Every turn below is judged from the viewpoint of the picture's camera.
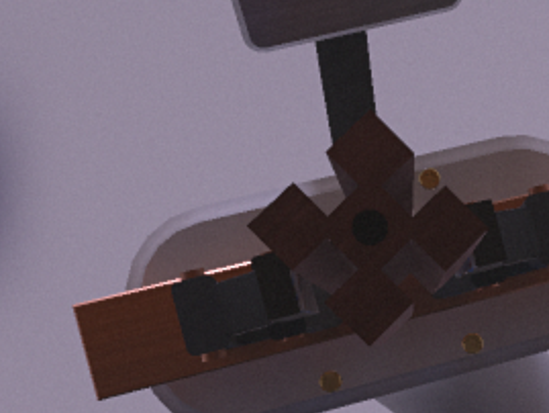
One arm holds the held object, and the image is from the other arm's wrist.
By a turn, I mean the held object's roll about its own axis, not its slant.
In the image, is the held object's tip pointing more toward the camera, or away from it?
Toward
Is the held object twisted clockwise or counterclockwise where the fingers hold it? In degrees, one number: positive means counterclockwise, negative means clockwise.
30
